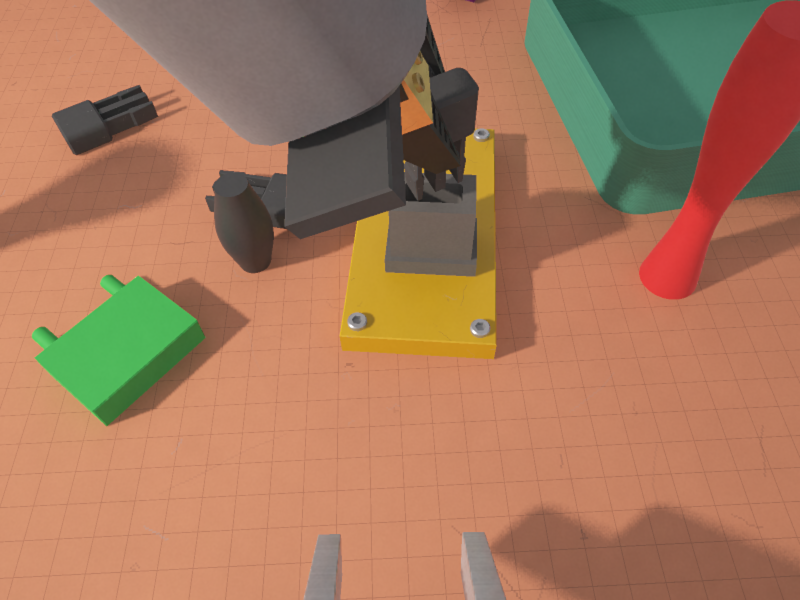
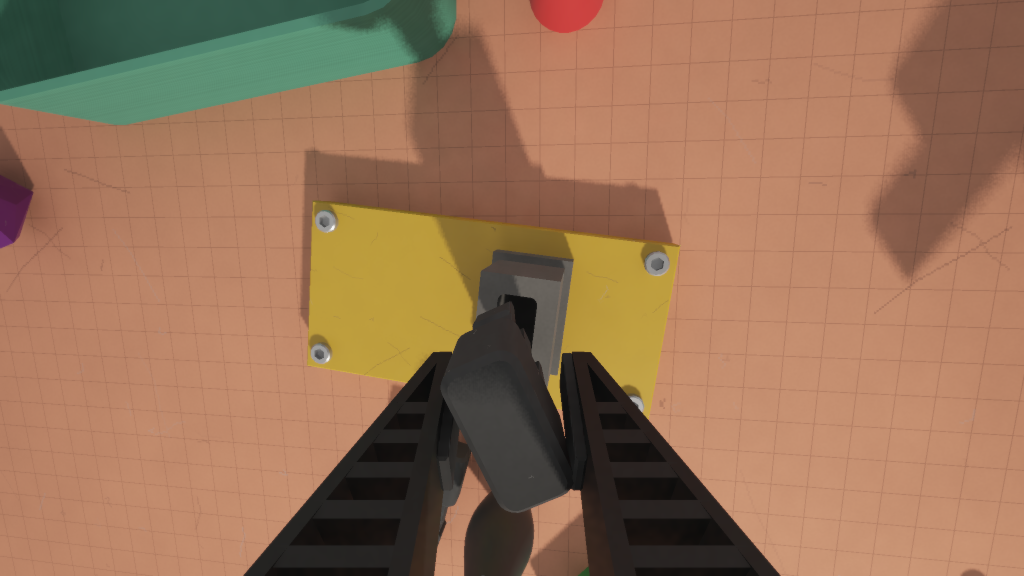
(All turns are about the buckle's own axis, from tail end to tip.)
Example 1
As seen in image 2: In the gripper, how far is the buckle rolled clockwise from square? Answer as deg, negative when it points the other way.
-24
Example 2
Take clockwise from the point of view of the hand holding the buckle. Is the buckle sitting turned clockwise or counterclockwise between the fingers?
counterclockwise
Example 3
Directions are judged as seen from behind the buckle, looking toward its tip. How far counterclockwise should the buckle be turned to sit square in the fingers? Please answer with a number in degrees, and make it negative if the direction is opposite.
-24
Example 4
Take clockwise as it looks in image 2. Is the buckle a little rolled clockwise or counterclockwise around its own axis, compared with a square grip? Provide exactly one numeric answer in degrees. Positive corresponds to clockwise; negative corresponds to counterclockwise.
-24
